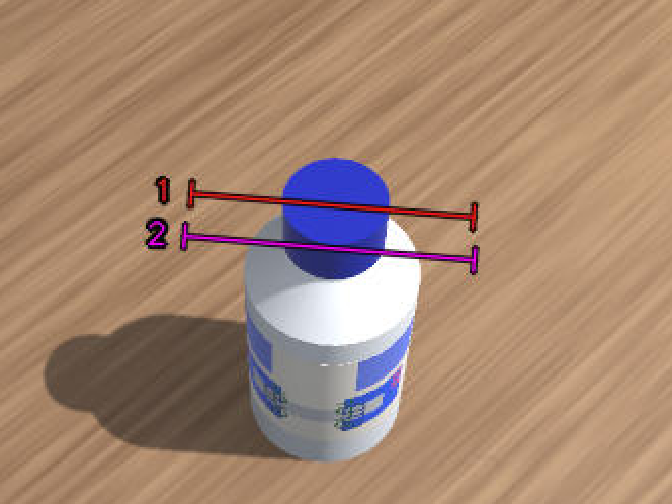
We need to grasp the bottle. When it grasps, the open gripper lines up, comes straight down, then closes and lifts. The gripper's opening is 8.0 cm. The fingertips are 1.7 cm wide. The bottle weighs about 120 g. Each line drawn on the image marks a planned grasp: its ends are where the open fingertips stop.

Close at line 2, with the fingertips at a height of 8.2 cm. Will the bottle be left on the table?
No.
